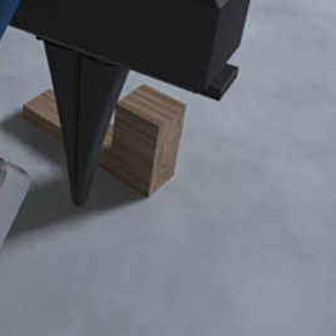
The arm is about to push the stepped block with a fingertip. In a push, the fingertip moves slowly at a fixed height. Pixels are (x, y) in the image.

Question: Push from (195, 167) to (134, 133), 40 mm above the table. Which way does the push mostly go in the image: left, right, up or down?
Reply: left

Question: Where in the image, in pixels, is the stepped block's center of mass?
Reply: (118, 135)

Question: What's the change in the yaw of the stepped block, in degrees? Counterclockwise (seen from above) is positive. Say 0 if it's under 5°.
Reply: -6
